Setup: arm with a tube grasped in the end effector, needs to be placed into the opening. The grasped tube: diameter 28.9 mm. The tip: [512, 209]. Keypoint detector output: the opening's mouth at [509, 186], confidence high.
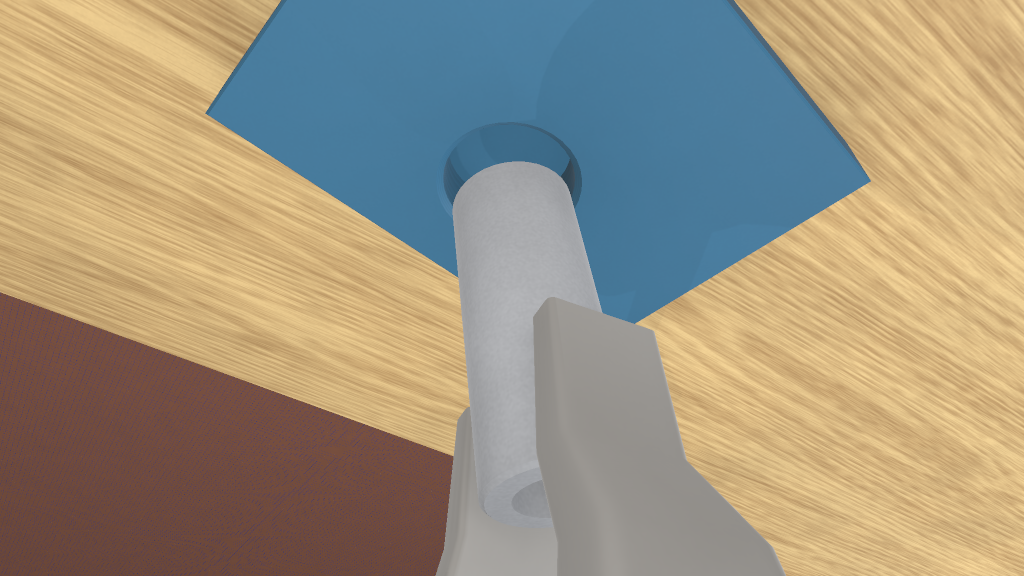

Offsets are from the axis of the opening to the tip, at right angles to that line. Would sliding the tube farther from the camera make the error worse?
No

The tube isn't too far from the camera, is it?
No, it isn't.

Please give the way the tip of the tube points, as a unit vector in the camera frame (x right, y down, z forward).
[-0.12, -0.76, 0.64]

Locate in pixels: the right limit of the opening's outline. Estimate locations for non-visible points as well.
[575, 187]

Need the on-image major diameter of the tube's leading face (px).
119 px

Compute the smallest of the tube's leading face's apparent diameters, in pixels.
88 px

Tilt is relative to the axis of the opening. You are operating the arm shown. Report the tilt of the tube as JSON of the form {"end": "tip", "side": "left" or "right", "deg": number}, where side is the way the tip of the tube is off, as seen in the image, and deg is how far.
{"end": "tip", "side": "left", "deg": 7.5}

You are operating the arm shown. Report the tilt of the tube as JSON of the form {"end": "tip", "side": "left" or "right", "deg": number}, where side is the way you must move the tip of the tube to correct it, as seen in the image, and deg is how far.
{"end": "tip", "side": "right", "deg": 7.5}

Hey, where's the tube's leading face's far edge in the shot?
[510, 250]

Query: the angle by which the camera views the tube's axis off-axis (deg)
42.8°

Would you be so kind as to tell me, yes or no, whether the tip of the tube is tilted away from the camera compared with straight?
No

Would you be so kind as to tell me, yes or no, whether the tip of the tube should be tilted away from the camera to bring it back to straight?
Yes

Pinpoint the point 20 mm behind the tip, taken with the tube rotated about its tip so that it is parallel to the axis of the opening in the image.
[511, 265]

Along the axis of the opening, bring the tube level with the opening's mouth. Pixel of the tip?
[512, 176]
